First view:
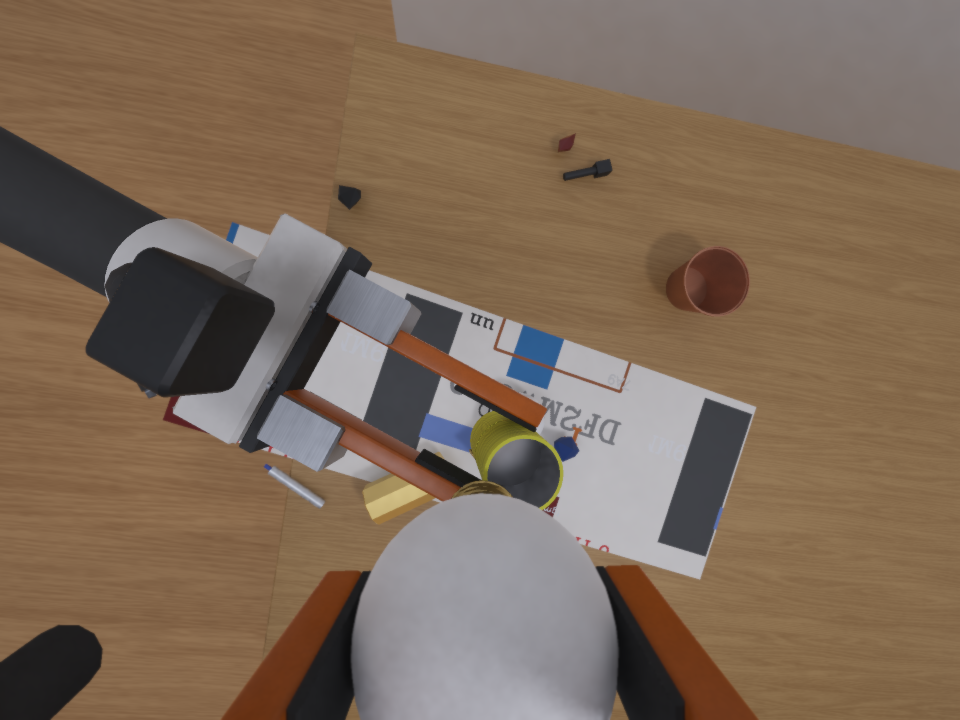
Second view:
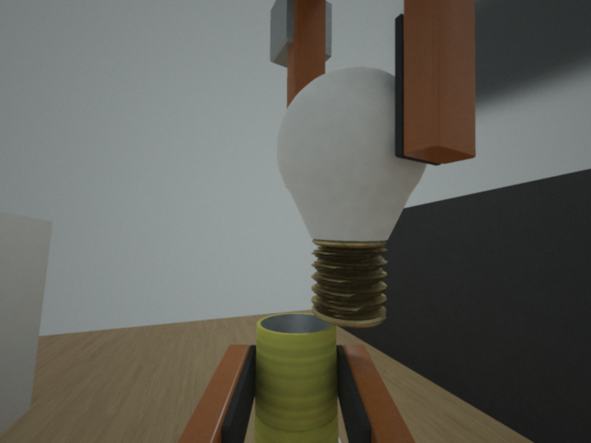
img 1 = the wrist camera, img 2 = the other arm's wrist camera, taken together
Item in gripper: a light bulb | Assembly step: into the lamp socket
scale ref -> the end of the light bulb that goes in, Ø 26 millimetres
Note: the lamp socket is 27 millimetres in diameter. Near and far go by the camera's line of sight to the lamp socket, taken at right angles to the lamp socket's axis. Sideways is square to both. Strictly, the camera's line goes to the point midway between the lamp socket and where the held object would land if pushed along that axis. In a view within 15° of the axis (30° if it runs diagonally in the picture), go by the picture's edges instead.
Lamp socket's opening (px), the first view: (524, 475)
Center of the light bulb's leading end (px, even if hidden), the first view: (482, 516)
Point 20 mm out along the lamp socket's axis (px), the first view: (538, 497)
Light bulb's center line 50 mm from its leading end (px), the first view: (484, 606)
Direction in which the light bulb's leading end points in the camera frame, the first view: [0.00, 0.02, 1.00]
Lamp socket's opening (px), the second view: (296, 322)
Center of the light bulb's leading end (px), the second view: (347, 313)
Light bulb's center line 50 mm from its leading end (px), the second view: (348, 170)
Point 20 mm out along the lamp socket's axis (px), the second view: (296, 268)
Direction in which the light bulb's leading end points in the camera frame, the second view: [-0.01, 1.00, -0.02]
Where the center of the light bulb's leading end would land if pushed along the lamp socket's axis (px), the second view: (348, 328)
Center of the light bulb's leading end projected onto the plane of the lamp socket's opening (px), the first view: (480, 509)
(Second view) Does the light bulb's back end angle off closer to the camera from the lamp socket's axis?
Yes
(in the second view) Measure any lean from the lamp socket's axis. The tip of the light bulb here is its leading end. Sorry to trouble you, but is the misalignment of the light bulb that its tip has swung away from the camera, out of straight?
Yes
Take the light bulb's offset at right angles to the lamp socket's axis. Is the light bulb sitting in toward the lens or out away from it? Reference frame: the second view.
in
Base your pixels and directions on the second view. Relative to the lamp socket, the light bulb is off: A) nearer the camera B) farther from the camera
A
